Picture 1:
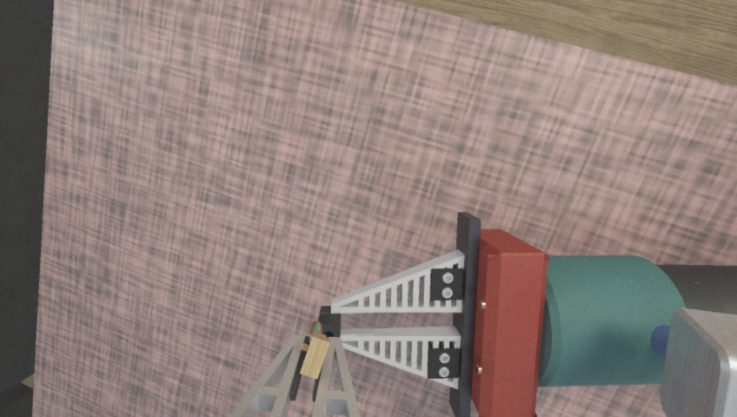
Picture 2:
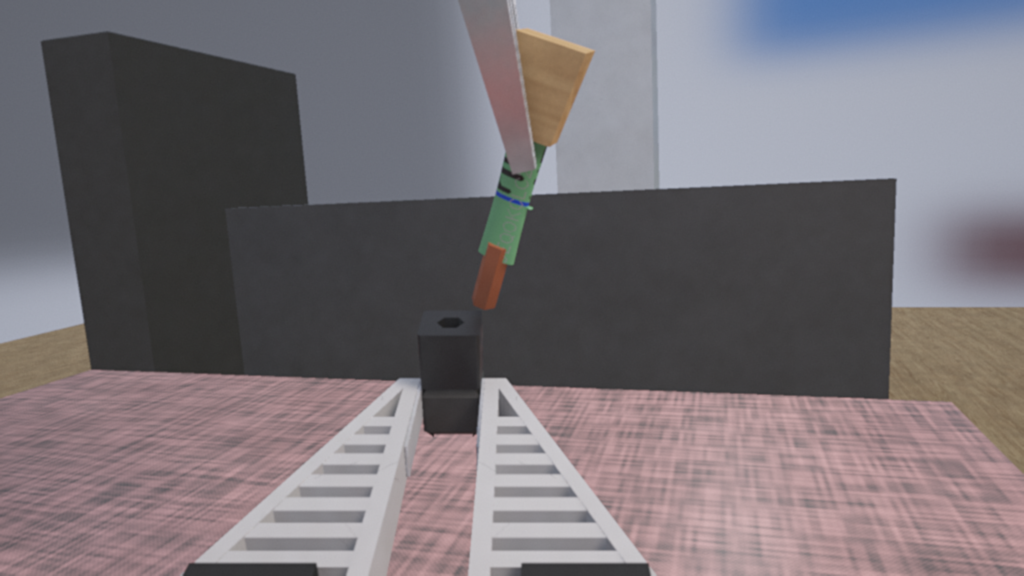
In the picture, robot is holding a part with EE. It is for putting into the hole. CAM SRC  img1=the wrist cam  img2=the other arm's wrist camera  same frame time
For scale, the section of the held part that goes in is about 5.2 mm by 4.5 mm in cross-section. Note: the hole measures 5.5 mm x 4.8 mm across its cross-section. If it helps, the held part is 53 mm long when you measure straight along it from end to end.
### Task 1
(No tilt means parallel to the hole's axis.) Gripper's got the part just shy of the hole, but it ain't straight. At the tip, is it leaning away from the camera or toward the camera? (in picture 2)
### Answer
Away
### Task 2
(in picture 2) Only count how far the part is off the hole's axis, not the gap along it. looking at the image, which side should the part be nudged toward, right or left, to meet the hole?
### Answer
left
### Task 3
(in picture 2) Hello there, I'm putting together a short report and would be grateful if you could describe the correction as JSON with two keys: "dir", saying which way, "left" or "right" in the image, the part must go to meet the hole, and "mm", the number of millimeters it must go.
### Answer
{"dir": "left", "mm": 7}
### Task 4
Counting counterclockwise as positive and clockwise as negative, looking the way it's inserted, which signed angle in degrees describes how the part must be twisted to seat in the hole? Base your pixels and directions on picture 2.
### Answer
20°
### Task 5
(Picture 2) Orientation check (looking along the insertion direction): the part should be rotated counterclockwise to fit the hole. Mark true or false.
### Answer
True
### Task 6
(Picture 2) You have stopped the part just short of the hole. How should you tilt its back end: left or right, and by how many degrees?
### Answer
Left, 14°
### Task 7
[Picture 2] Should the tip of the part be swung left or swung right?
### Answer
It should be swung right.
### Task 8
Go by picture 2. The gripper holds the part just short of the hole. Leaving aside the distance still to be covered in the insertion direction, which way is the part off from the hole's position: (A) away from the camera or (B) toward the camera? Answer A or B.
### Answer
A
